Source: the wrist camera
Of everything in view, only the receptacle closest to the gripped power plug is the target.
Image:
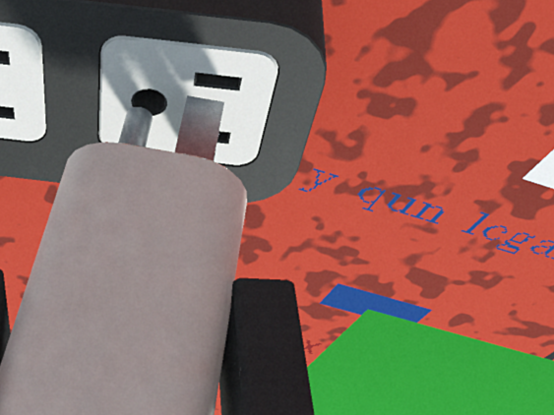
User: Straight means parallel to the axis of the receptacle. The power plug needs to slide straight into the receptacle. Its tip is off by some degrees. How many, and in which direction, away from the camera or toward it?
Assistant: 5 degrees, toward the camera.
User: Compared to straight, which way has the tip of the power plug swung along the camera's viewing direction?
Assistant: Toward the camera
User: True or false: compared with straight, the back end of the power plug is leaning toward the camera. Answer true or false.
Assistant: false
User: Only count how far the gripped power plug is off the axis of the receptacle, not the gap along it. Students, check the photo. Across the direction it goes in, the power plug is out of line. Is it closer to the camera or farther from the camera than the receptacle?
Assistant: Farther
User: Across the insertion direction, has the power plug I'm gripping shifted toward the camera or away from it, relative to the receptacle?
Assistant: It has shifted away from the camera.
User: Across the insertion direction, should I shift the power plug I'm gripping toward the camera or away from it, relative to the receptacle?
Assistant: I should shift it toward the camera.
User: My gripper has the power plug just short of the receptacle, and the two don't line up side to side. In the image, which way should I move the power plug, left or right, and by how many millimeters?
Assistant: Right, 1.4 mm
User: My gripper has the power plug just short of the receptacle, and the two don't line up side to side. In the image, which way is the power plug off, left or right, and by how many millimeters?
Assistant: Left, 1.4 mm
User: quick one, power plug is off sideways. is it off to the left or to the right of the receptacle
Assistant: to the left
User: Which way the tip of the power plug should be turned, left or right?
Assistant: It should be turned to the left.
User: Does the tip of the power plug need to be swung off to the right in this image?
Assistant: No.
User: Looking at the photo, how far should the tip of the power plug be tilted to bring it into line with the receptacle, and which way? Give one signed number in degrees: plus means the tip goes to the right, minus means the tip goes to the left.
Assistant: -5°
